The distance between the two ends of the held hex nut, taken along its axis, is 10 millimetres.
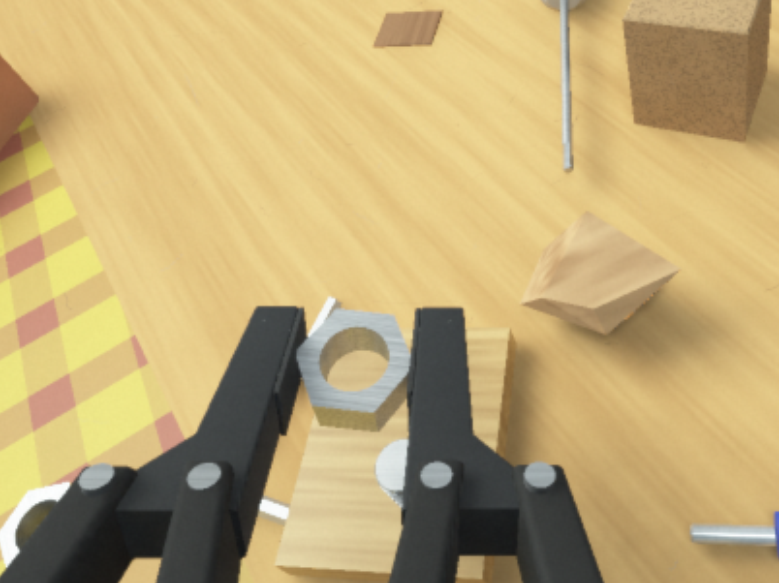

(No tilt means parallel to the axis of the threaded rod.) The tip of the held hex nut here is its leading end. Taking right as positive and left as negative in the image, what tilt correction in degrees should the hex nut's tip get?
14°

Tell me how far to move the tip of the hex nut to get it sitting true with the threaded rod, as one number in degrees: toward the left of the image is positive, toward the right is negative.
-14°

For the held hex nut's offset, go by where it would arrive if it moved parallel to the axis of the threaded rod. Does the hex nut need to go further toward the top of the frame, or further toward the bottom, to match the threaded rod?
Further toward the bottom

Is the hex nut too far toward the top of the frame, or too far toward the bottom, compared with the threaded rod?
Too far toward the top

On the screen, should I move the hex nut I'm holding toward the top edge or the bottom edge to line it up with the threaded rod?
bottom
